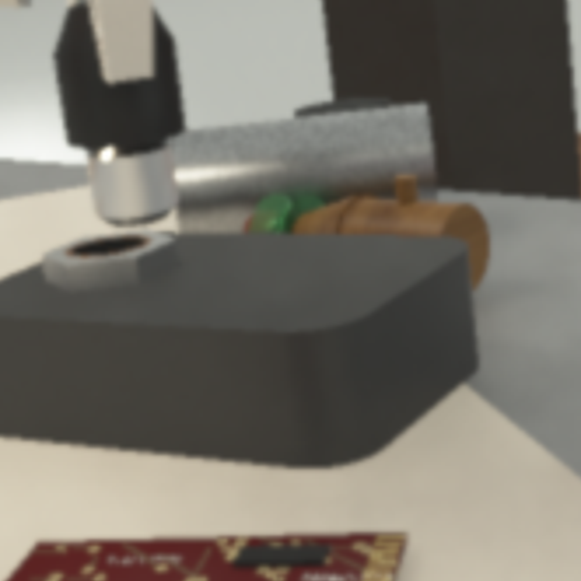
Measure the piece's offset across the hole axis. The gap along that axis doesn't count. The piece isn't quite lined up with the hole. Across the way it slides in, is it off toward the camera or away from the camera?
toward

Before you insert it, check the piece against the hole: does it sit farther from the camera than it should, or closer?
Closer

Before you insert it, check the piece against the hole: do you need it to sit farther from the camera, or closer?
Farther

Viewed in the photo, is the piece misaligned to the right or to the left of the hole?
Right

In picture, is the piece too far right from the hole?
Yes
